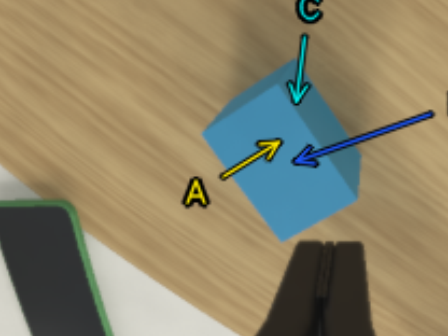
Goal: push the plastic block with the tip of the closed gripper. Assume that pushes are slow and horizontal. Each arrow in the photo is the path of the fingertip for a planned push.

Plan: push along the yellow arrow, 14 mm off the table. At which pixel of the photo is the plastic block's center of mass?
(288, 145)

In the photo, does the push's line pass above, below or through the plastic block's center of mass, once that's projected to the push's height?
Through it

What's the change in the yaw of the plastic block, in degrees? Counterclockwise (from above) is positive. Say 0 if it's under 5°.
0
